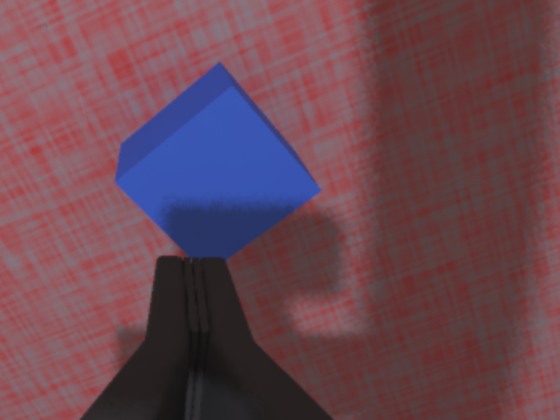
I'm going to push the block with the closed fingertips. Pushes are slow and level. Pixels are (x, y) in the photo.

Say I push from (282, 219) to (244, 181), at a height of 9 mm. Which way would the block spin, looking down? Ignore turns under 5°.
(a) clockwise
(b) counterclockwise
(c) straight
c
